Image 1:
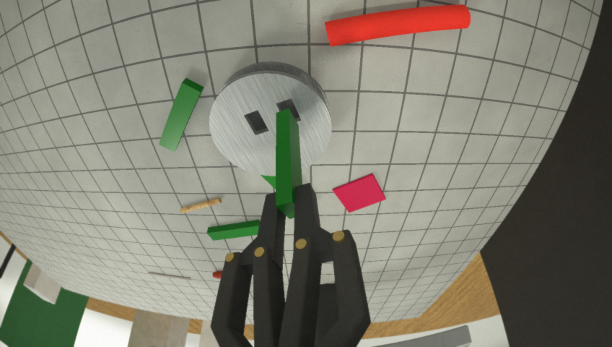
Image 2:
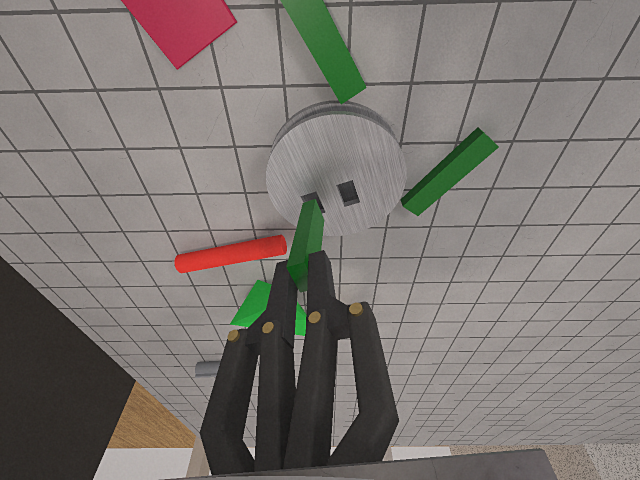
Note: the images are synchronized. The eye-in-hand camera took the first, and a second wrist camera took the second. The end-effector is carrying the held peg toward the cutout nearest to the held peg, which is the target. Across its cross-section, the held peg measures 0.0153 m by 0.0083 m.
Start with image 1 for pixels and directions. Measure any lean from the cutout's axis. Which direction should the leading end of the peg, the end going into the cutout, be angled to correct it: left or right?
right
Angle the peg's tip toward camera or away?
away
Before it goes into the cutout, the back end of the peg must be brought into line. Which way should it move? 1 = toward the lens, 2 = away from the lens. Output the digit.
1
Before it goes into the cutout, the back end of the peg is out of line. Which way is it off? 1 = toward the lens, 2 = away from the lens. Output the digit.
2
